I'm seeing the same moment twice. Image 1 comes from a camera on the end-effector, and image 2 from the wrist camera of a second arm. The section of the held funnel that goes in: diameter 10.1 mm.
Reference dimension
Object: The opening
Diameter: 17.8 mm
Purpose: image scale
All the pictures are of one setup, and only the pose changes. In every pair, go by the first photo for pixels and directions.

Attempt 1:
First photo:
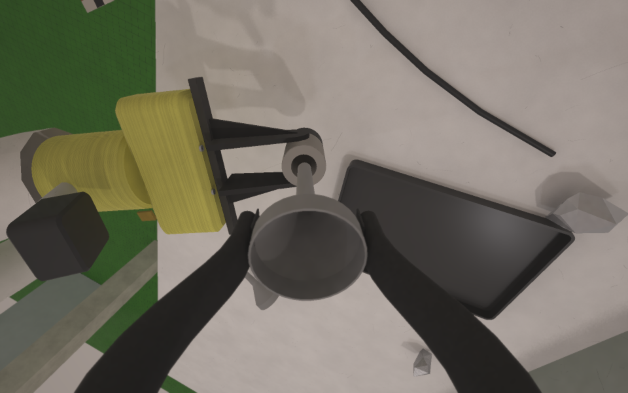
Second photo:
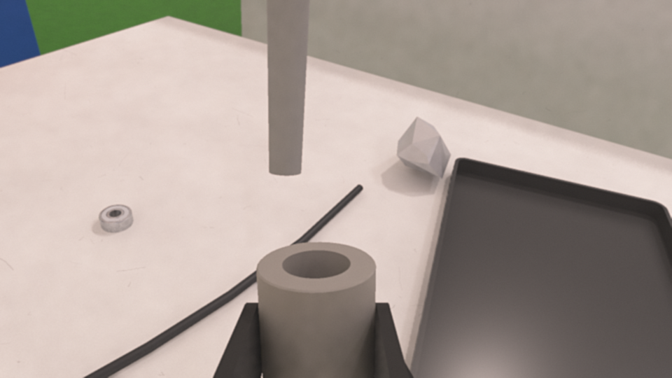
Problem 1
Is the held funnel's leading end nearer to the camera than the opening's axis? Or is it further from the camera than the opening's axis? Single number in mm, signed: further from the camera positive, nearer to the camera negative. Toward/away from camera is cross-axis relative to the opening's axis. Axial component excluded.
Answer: -8
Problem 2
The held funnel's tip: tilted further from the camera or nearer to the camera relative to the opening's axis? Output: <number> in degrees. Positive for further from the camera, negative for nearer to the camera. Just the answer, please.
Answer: -3
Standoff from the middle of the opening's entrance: 24 mm

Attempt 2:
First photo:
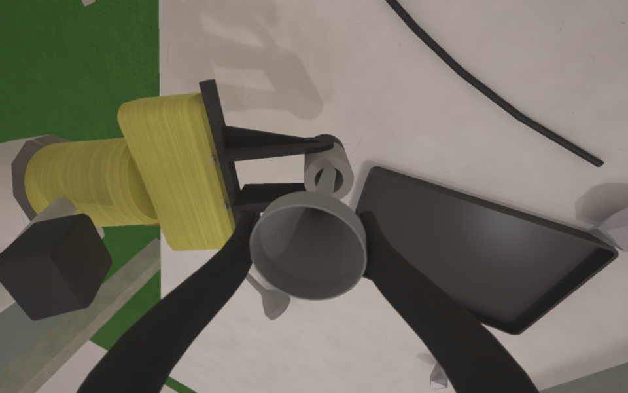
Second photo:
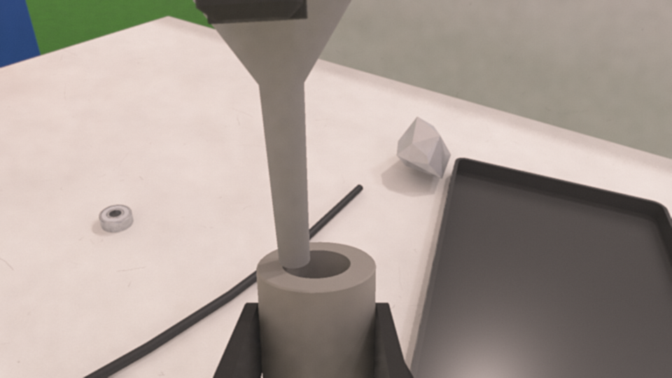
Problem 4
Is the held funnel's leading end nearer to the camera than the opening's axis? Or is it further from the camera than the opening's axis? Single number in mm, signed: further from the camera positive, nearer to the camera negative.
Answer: -6
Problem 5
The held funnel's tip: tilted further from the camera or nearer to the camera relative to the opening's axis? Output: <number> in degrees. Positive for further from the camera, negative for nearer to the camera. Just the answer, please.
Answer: 2
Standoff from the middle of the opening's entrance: 1 mm

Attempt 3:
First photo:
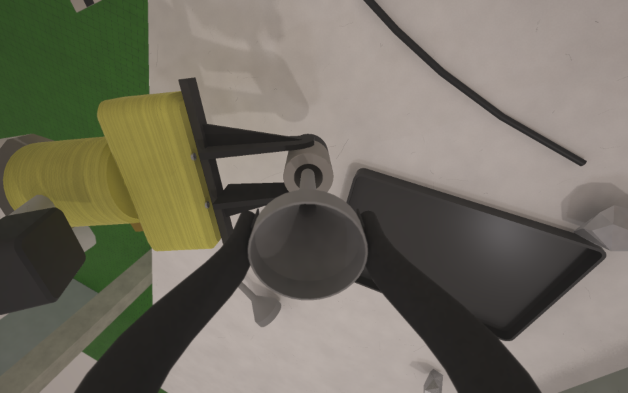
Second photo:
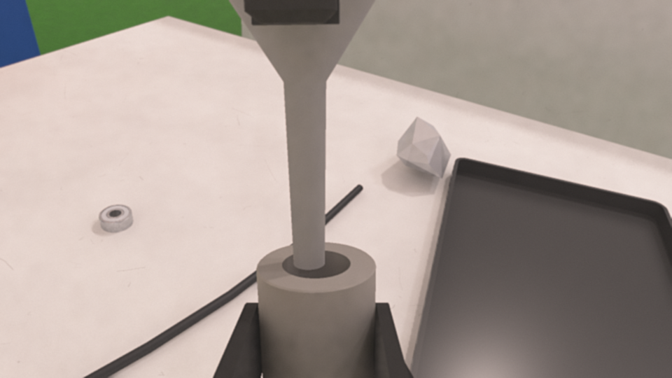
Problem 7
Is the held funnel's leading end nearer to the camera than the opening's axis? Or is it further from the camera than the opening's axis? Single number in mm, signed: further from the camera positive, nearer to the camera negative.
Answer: -2
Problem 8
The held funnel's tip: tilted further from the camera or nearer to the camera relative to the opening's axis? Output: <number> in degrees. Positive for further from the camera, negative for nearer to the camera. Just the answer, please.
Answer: 0
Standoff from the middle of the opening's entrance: 0 mm

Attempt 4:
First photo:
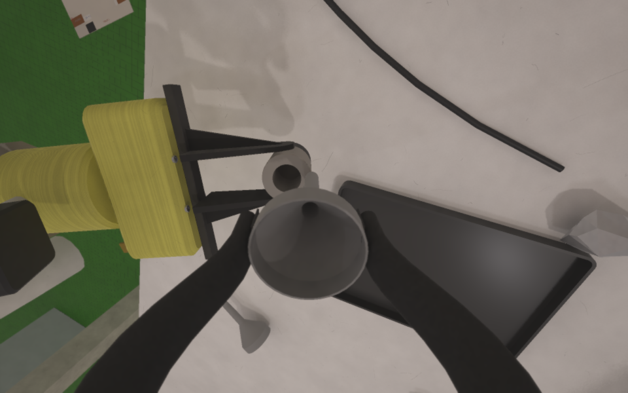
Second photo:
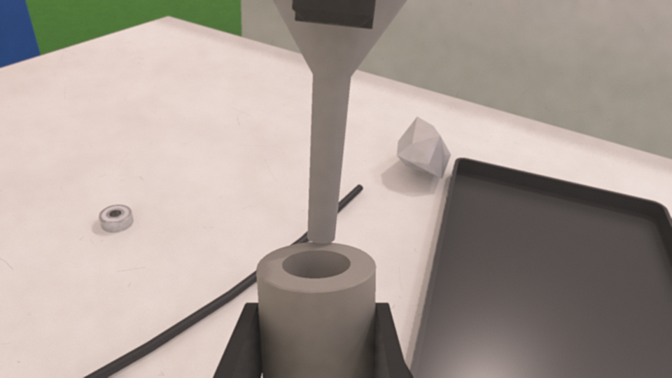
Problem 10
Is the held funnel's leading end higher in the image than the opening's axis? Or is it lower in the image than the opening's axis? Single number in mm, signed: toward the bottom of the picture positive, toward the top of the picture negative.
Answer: -1
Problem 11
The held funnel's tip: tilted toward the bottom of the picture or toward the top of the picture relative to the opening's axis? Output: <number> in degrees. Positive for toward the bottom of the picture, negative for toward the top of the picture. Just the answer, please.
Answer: -5
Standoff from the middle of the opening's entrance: 1 mm
